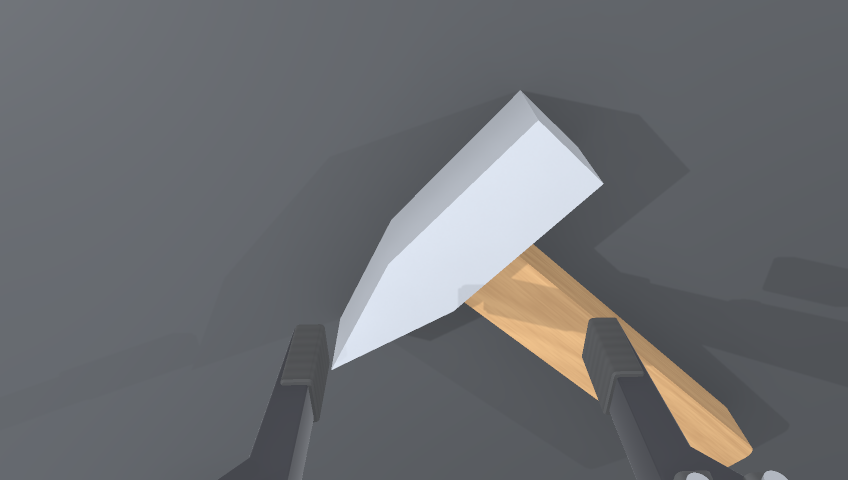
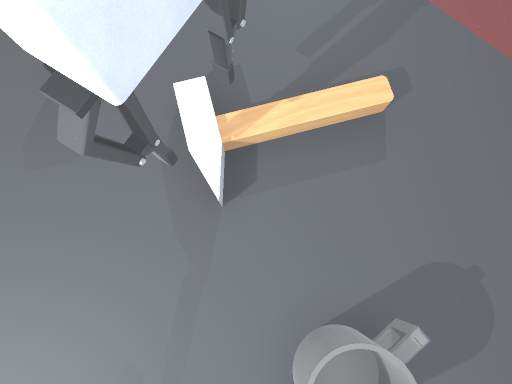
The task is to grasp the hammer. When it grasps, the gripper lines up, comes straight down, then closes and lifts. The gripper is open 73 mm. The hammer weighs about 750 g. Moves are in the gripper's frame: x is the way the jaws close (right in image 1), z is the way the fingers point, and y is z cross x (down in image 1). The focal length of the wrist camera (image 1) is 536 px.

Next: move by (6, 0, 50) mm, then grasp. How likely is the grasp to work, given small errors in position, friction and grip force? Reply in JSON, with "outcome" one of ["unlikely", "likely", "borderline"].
{"outcome": "borderline"}

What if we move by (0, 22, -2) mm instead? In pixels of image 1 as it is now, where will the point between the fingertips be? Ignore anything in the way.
(455, 401)

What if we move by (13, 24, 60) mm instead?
(476, 283)

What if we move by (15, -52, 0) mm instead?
(525, 171)

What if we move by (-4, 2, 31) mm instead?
(438, 281)
